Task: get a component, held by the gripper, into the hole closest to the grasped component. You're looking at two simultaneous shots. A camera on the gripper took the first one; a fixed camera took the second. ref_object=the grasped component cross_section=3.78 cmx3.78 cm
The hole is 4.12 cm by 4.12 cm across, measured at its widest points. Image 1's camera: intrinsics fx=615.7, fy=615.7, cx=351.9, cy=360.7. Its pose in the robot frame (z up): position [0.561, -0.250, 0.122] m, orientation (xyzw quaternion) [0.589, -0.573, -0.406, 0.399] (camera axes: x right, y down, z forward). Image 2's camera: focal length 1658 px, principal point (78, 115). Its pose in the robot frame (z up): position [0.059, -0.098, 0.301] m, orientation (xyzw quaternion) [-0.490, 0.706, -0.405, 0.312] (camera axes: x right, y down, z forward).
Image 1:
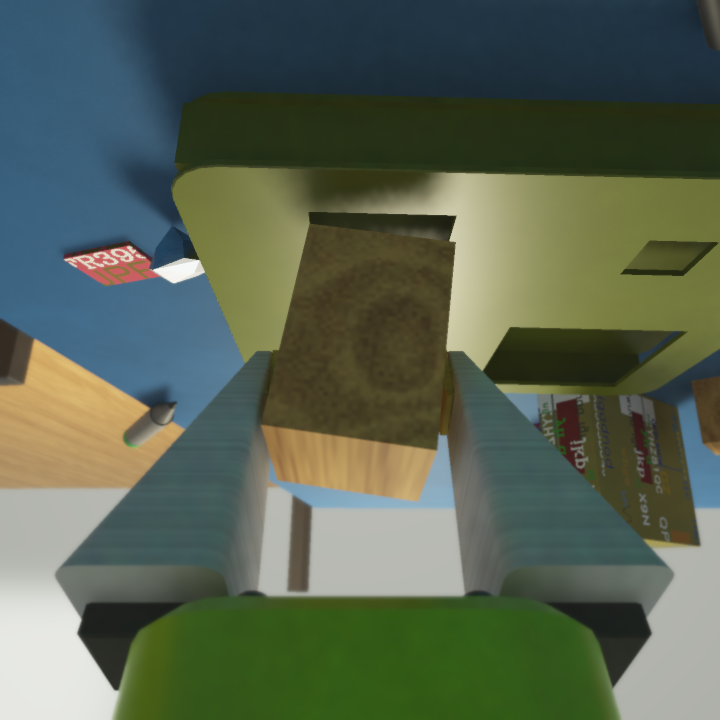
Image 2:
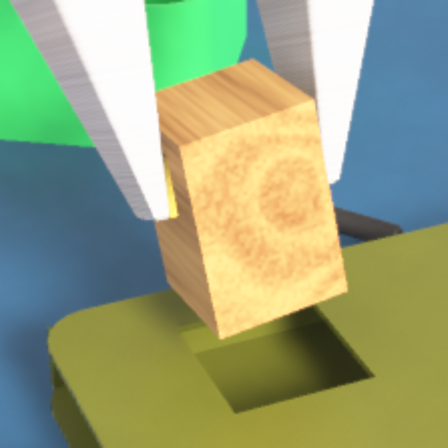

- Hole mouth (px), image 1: (378, 252)
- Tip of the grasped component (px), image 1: (378, 277)
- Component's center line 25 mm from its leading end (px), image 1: (366, 353)
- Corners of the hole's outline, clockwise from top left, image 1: (308, 211), (456, 215), (436, 284), (314, 281)
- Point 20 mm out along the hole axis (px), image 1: (378, 310)
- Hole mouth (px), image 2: (273, 351)
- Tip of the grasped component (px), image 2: (255, 286)
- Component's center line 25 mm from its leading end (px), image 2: (239, 206)
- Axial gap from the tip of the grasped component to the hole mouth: 0.0147 m
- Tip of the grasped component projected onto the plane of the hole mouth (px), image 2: (254, 330)
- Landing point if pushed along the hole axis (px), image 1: (378, 232)

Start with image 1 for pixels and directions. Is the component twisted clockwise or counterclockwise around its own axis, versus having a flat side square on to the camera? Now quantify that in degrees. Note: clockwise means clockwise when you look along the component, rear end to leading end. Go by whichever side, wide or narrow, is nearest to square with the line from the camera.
3° counterclockwise

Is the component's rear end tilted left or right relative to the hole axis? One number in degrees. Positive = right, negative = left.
-7

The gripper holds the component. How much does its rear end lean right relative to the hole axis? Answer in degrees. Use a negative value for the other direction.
-7

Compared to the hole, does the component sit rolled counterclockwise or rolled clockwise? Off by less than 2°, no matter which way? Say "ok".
ok

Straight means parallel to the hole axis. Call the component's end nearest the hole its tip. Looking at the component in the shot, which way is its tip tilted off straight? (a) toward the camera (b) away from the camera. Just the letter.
b

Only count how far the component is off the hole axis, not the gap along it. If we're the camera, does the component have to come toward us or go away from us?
away from us

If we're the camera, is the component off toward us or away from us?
toward us
